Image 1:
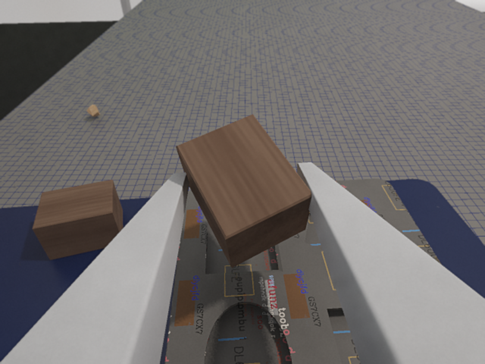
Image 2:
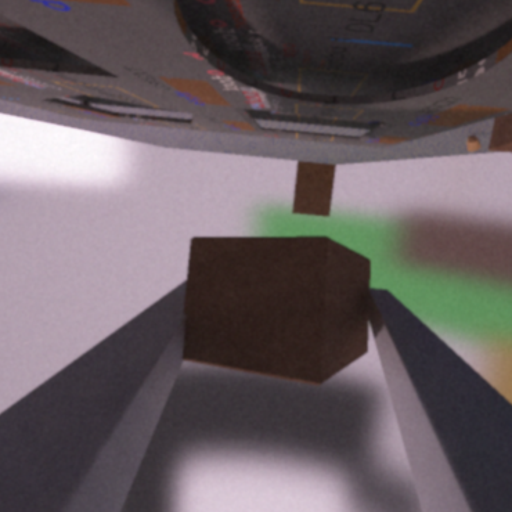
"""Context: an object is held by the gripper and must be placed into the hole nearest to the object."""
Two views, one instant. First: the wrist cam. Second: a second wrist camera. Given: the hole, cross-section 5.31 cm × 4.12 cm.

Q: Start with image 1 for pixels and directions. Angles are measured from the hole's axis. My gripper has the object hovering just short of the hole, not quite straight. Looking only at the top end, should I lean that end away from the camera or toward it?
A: Away from the camera.

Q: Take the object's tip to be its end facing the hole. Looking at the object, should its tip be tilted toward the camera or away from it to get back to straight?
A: toward

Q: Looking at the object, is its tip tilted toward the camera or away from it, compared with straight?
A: away

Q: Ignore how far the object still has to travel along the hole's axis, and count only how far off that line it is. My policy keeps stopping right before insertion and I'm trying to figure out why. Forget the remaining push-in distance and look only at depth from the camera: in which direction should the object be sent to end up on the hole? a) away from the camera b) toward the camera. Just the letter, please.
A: a

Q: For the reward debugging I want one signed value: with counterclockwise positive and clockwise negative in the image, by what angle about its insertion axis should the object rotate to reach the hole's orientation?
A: -24°

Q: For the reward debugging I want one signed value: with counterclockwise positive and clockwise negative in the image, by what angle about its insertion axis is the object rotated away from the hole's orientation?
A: 24°

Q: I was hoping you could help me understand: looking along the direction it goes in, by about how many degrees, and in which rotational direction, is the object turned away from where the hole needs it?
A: 24° counterclockwise

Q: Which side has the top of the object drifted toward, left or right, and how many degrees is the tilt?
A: Left, 2°

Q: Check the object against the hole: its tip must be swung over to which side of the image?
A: Left

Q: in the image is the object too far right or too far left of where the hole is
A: too far right

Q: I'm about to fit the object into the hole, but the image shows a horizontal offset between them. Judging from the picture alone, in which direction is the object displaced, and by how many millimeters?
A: Right, 3.0 mm.

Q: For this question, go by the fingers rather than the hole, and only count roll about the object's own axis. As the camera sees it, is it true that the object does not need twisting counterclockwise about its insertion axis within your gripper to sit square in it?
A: Yes

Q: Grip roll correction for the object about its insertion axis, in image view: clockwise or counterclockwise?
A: clockwise

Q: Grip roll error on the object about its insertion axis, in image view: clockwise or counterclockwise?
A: counterclockwise
